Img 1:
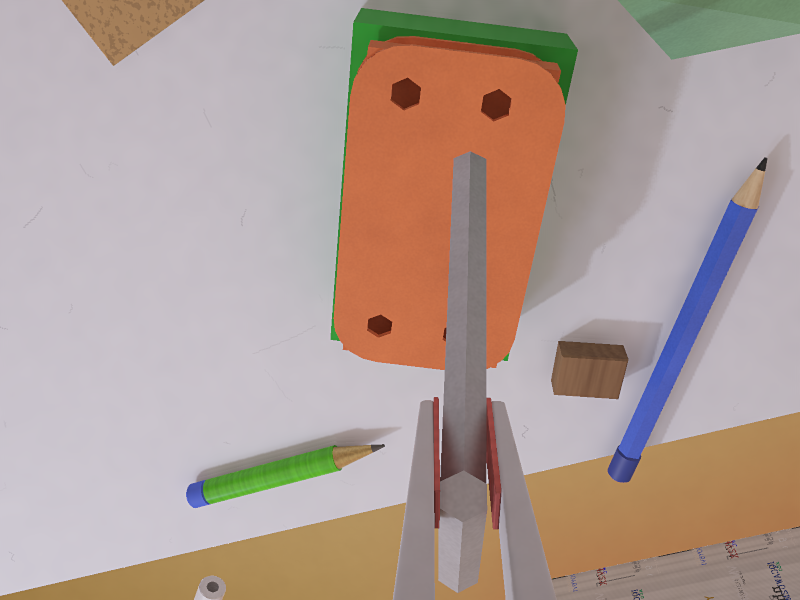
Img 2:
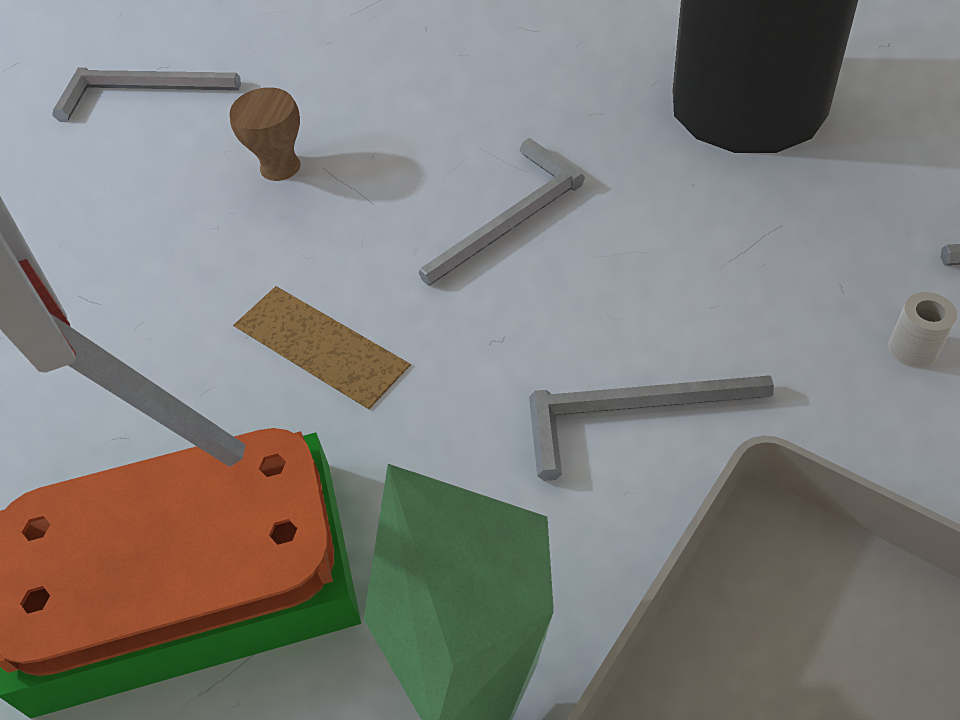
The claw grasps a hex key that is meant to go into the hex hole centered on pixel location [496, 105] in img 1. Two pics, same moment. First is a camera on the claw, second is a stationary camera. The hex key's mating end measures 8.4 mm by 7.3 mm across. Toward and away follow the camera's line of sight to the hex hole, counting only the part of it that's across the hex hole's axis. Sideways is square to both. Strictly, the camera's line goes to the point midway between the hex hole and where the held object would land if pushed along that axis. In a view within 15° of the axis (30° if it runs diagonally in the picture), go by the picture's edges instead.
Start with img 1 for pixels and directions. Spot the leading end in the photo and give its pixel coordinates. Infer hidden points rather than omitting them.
(469, 164)
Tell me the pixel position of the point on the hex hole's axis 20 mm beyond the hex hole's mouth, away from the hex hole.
(501, 129)
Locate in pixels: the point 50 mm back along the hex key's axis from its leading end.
(465, 344)
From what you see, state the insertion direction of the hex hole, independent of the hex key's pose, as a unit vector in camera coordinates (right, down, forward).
[0.05, -0.51, 0.86]
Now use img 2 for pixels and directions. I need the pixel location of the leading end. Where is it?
(234, 453)
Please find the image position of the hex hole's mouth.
(283, 531)
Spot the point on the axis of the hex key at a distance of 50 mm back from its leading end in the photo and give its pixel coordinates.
(105, 369)
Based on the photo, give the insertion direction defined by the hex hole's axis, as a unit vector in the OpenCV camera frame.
[0.07, 0.60, 0.80]
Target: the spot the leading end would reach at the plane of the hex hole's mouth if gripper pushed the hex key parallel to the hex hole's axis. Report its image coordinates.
(266, 514)
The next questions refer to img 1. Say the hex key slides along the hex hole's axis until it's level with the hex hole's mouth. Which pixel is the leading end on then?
(465, 117)
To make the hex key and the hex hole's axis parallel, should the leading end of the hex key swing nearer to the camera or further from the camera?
further
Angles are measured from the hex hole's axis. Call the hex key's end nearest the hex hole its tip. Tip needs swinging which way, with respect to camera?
Away from the camera.
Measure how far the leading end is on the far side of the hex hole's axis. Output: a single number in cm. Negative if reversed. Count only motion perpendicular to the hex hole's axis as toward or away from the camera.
0.18
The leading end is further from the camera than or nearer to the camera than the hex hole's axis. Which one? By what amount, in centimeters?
further, 0.18 cm
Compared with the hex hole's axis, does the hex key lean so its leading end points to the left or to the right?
right
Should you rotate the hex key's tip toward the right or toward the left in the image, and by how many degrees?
Toward the left, 5°
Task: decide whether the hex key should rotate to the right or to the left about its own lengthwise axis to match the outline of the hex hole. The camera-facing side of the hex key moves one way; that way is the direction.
right
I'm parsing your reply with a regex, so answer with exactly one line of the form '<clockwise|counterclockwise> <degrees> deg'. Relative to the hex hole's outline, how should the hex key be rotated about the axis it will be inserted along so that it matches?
clockwise 7 deg
